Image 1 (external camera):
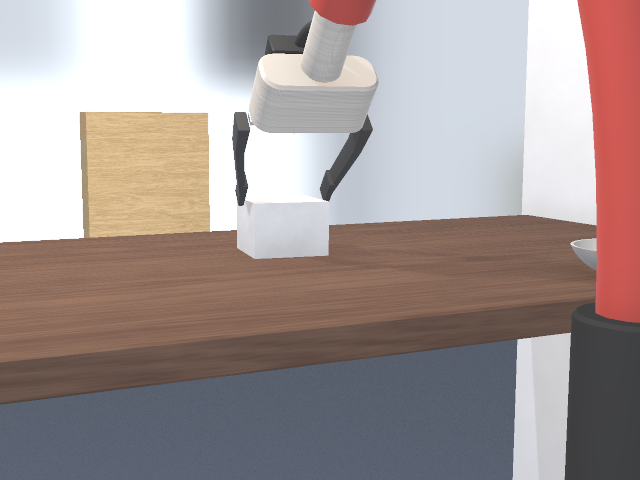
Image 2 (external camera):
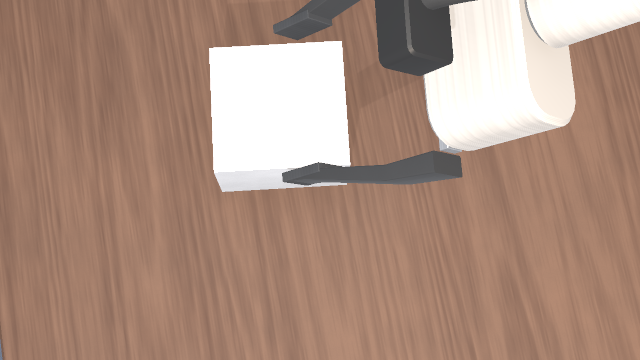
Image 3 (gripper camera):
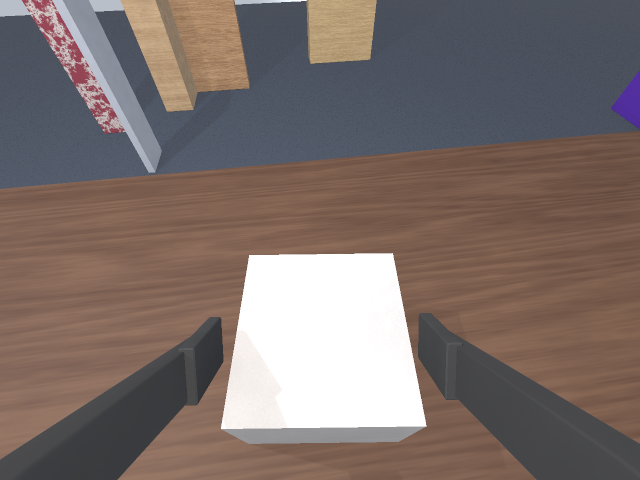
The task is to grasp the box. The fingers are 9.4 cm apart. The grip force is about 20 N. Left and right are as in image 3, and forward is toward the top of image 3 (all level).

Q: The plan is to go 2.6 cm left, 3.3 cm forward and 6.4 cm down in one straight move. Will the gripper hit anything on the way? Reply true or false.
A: true
